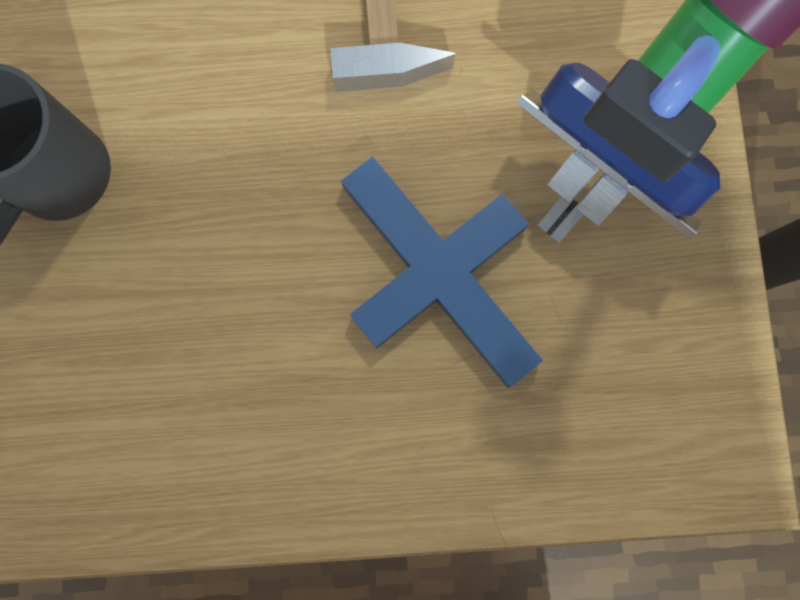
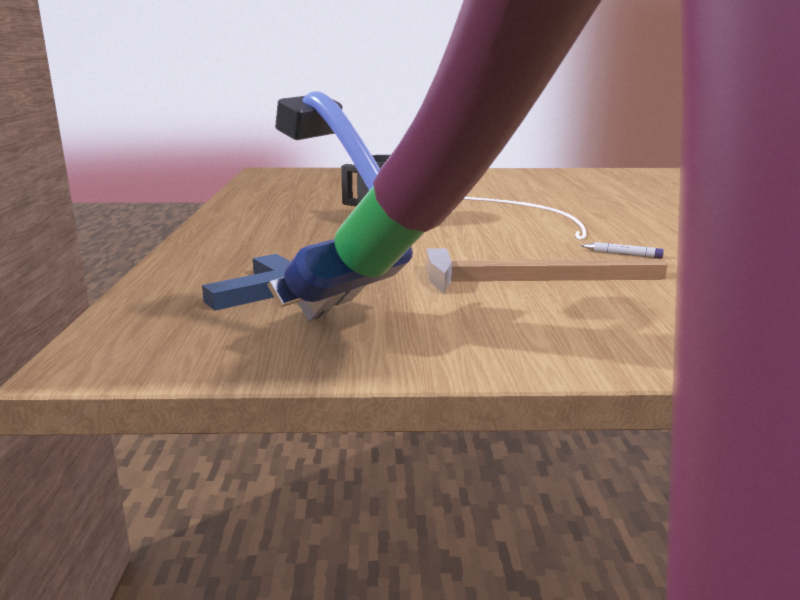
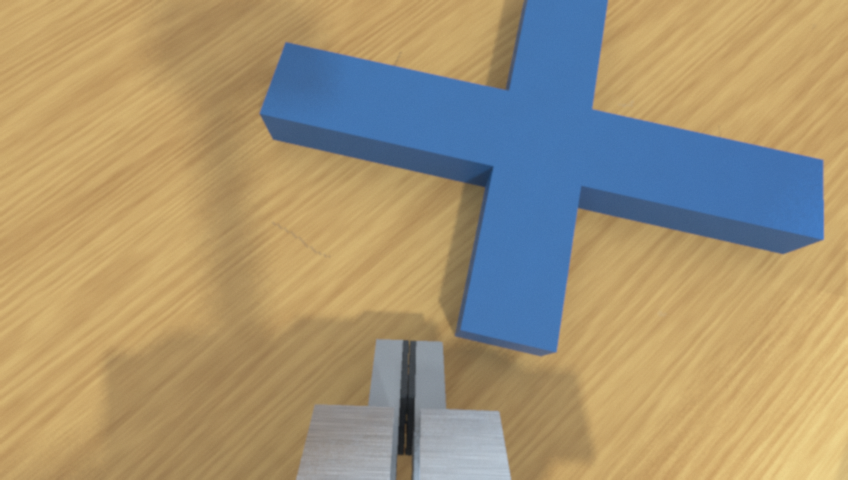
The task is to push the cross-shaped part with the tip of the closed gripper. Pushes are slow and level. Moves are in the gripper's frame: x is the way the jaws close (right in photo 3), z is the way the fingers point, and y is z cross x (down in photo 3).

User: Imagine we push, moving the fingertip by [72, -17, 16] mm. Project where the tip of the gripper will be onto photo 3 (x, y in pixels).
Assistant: [657, 296]

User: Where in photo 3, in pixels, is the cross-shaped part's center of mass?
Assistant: [537, 149]

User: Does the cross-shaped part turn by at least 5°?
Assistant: Yes.

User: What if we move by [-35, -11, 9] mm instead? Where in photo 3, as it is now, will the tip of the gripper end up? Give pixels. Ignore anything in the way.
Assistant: [284, 311]
